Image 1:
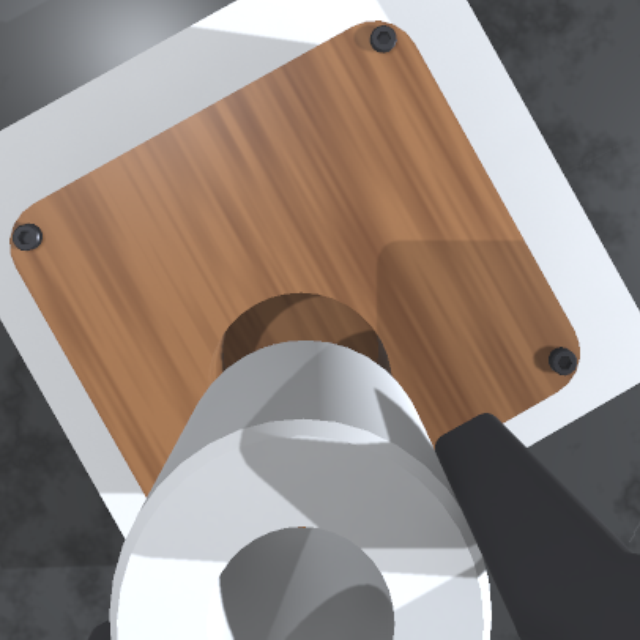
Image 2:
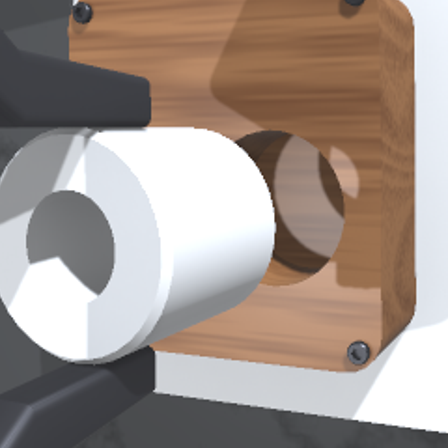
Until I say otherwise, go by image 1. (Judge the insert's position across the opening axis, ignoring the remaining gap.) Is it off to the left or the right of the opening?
right
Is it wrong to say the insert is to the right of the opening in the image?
No
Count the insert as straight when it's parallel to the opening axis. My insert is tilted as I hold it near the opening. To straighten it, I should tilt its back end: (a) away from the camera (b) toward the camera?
a
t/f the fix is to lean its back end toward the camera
false
